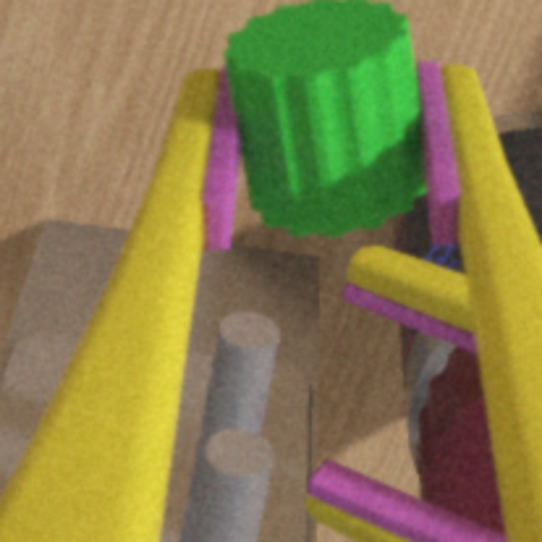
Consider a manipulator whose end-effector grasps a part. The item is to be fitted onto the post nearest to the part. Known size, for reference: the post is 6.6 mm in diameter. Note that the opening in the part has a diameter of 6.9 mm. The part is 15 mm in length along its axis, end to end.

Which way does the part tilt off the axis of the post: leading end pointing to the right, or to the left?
Right
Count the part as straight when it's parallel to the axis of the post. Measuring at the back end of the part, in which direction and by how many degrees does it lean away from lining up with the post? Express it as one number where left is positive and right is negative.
+18°
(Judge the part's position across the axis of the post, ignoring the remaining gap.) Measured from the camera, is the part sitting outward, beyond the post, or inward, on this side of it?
Inward
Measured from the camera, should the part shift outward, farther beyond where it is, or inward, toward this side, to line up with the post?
Outward
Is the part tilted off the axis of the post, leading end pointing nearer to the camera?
No
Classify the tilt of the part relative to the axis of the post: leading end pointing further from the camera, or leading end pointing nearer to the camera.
Further
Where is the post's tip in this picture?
(239, 452)
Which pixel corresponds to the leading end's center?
(339, 187)
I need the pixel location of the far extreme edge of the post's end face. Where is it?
(244, 430)
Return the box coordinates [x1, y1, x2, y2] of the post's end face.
[205, 429, 273, 476]
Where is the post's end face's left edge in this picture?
(205, 446)
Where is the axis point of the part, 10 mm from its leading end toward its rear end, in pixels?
(324, 87)
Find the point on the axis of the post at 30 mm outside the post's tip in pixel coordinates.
(293, 174)
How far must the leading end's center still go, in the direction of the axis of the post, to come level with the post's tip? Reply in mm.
30 mm
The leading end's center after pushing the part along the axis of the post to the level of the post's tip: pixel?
(282, 466)
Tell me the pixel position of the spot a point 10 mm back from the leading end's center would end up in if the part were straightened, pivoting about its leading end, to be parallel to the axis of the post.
(360, 86)
